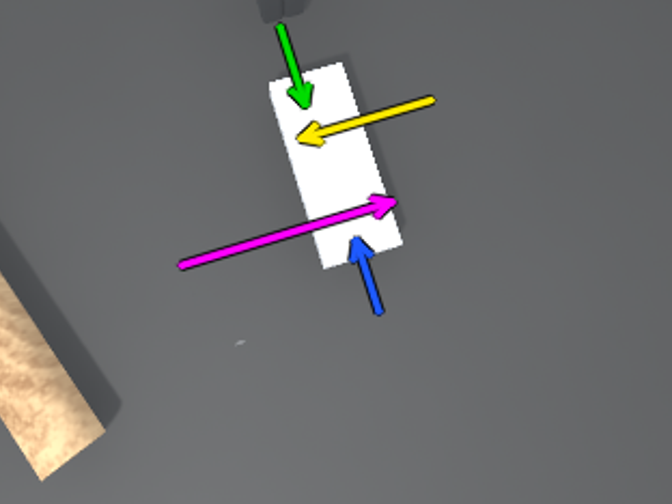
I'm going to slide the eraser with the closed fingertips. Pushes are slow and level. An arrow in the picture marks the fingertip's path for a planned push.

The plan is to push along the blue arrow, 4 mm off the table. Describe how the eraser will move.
It slides along with almost no turn.
